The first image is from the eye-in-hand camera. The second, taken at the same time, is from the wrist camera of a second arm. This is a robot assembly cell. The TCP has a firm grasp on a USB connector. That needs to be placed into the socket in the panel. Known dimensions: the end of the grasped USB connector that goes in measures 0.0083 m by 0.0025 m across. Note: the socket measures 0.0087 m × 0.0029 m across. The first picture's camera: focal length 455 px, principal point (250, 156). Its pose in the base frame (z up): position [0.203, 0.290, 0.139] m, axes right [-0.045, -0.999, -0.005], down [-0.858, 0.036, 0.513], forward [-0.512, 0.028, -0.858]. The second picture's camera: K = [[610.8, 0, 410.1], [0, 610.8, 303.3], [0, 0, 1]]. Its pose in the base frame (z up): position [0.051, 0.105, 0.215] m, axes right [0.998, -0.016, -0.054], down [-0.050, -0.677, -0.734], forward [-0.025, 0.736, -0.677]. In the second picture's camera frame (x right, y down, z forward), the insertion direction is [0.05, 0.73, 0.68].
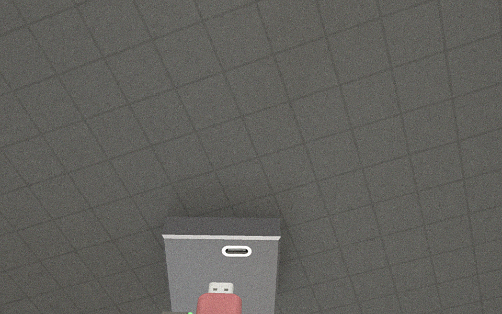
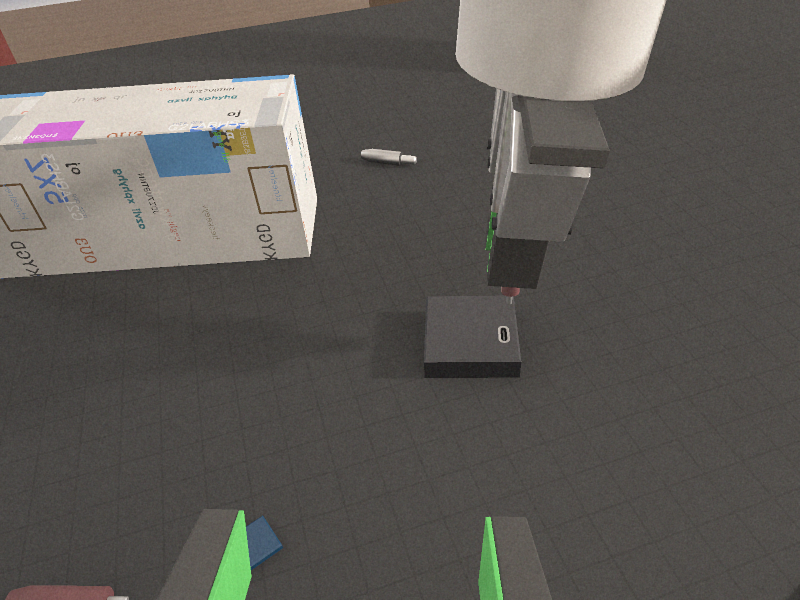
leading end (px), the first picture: (221, 284)
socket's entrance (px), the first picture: (236, 251)
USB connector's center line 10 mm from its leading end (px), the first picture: (219, 308)
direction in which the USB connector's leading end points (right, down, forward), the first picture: [0.01, -0.51, 0.86]
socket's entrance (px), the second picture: (503, 334)
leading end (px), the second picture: (508, 298)
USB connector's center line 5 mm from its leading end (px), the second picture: (509, 290)
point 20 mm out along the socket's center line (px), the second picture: (506, 302)
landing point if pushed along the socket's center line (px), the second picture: (506, 327)
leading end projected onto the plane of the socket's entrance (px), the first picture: (224, 247)
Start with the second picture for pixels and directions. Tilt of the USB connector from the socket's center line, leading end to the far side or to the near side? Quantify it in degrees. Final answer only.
0°
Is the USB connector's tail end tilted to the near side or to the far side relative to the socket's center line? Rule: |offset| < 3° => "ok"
ok
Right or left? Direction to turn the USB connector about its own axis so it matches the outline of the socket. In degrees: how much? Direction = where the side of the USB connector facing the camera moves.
1° right
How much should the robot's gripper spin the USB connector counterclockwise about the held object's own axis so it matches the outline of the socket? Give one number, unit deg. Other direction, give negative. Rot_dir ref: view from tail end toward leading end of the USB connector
1
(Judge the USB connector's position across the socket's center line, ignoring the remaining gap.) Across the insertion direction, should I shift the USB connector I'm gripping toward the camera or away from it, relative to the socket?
I should shift it toward the camera.
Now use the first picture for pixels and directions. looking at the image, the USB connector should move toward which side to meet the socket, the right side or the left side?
the right side
